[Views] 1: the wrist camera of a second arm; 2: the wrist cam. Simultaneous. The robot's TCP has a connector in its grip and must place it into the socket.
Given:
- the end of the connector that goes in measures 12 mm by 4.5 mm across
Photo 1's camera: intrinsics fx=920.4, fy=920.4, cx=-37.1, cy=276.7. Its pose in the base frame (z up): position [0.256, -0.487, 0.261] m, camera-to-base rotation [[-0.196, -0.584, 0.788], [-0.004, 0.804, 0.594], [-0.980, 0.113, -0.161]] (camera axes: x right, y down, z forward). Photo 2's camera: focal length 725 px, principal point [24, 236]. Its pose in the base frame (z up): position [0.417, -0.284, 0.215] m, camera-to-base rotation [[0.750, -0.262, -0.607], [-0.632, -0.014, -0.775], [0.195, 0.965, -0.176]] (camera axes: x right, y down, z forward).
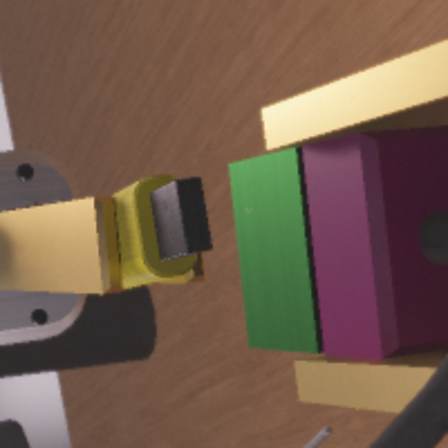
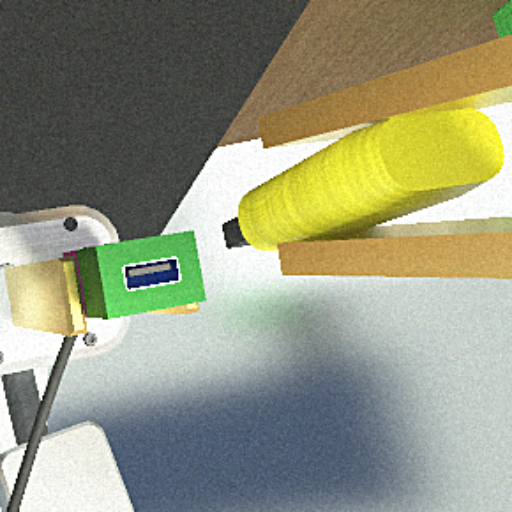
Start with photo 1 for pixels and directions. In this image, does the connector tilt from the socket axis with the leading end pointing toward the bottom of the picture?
no

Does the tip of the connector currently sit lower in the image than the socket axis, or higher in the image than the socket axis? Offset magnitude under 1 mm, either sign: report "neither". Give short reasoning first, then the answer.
Leading end at [194, 214], socket at [291, 249]
Gap along the axis ≈ 30.2 mm
Pushed straight in, it lands at [320, 193]
Its miss has a component of 51.9 px toward the top of the picture
Scale that way ≈ 7.84 px/mm
Offset = 51.9 / 7.84 = 6.6 mm
Answer: higher

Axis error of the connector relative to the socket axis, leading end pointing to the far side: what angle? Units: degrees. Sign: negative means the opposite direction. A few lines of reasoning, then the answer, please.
Leading end at [194, 214]
30 mm back along its center line: [131, 238]
If it were straight, that would be at [110, 228]
The difference has a component of 18.3 px to the far side
At about 4.73 px/mm, that's 18.3 / 4.73 = 3.9 mm
Its back end leans asin(3.9 / 30) = 7° that way, so its leading end points to the near side
Answer: -7

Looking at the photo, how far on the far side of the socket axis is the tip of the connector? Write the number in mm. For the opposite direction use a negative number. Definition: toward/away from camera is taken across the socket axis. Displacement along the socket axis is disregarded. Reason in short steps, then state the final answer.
Photo 1: leading end at [194, 214], socket at [291, 249]
Photo 2: leading end at [254, 232], socket at [152, 273]
Let g be the gap along the axis, d the offset away from photo 1's camera, and s the offset downward in photo 1
s ≈ -6.6 mm
In photo 1 it looks 14.1 mm out along the axis: 0.6 g - 0.8 d - 0.04 s = 14.1
In photo 2 it looks -5.8 mm across the axis (down is positive): -1.0 d + 0.07 s = -5.8
Solving: g = 30.2 mm, d = 5.3 mm
Answer: 5.3
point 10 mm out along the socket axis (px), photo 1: [245, 253]
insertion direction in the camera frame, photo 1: [0.29, -0.02, -0.96]
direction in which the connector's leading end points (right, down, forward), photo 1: [0.16, -0.09, -0.98]
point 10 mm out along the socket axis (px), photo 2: [173, 272]
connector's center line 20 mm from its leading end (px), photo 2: [317, 204]
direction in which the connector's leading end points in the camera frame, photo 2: [-0.15, 0.20, 0.97]
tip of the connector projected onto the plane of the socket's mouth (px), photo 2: [176, 244]

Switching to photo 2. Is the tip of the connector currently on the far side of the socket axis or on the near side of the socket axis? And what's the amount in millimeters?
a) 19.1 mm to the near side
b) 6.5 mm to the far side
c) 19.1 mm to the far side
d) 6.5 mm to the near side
b
